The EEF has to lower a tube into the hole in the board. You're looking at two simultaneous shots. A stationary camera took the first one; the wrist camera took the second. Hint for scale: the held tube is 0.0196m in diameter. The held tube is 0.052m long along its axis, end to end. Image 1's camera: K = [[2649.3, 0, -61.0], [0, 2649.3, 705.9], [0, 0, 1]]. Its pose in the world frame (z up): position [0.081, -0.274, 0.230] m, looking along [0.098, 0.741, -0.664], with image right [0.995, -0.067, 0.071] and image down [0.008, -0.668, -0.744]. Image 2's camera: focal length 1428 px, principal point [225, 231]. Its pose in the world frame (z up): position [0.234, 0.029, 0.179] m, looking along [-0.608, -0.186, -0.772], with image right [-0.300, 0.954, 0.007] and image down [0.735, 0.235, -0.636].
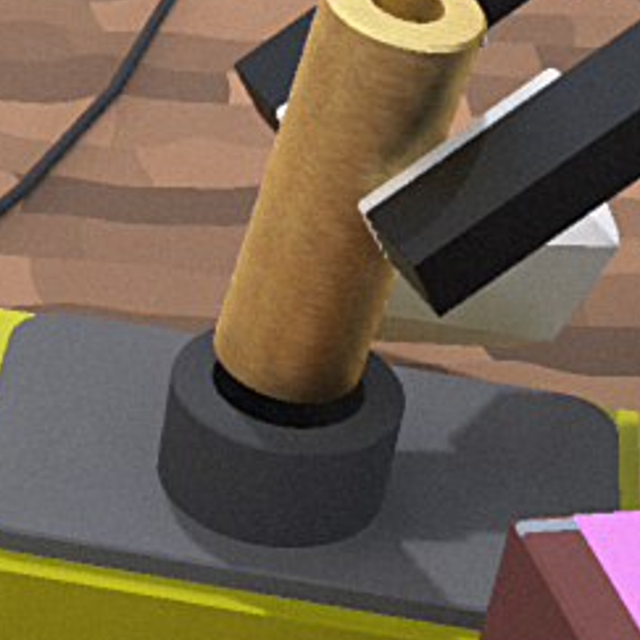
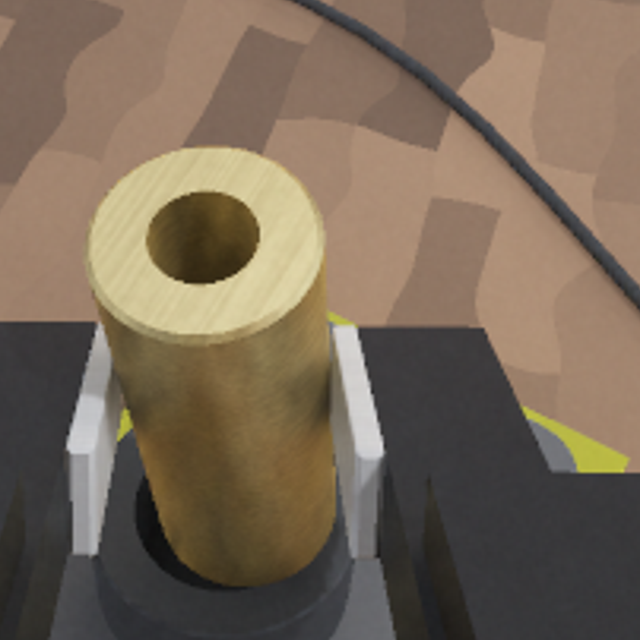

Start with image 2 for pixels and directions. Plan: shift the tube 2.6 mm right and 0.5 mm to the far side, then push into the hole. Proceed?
No. That move goes the wrong way. Swing the tube's top 5° right and 5° to the far side, pivoting on its lower end. Shift the tube 2.6 mm left and 0.5 mm to the far side. Then guide it straight in.
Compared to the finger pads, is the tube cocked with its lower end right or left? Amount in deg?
5° right
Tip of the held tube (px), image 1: [286, 355]
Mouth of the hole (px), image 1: [288, 383]
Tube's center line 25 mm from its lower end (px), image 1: [341, 195]
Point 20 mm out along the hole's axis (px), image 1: [314, 251]
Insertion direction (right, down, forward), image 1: [-0.07, 0.74, 0.66]
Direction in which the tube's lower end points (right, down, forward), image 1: [-0.18, 0.70, 0.69]
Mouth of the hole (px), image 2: [223, 508]
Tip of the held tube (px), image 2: [247, 502]
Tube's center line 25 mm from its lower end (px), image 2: [229, 395]
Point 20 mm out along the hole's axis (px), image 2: [225, 413]
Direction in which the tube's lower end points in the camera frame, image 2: [0.08, 0.57, 0.82]
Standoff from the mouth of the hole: 2.6 mm
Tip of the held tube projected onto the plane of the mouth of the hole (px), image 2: [247, 513]
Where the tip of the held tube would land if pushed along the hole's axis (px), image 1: [283, 371]
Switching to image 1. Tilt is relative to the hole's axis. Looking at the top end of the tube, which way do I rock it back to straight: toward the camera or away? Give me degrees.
Away from the camera, 2°
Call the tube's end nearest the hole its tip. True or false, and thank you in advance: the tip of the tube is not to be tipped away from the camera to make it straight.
True
